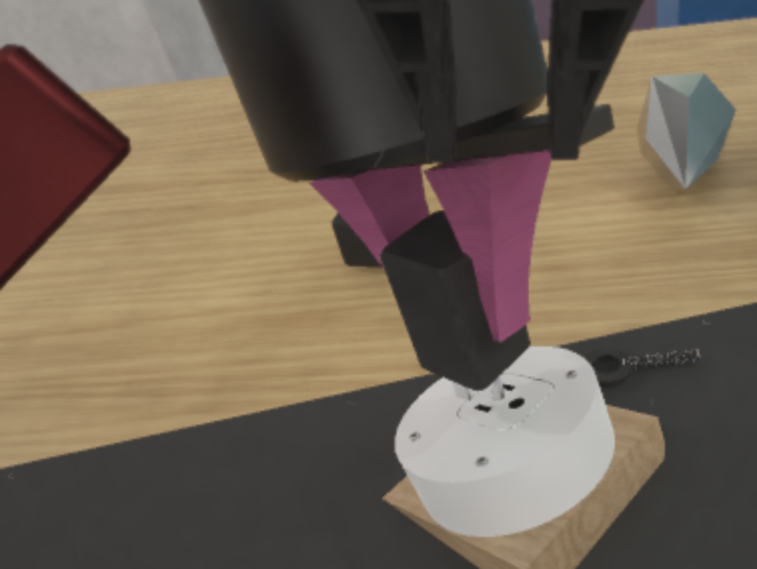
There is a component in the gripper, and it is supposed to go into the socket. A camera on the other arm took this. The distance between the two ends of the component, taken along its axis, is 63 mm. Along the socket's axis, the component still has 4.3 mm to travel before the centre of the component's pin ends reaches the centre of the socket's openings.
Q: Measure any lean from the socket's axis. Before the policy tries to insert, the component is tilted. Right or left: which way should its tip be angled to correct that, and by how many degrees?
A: Right, 5.2 degrees
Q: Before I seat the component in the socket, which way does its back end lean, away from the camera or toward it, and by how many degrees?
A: Toward the camera, by 10.9 degrees.
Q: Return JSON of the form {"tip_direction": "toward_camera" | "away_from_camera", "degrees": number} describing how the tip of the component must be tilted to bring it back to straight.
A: {"tip_direction": "toward_camera", "degrees": 10.9}
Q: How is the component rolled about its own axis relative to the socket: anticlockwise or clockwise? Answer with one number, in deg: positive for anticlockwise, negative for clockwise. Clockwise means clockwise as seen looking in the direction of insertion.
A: 1.0
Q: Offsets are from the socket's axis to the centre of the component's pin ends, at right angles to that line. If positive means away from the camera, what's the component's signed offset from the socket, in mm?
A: +3.2 mm
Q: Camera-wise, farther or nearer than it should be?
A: Farther
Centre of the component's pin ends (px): (486, 391)
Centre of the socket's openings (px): (504, 400)
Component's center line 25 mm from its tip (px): (470, 337)
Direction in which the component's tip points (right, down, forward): [0.19, 0.74, 0.65]
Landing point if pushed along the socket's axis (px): (490, 401)
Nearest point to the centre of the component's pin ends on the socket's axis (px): (500, 390)
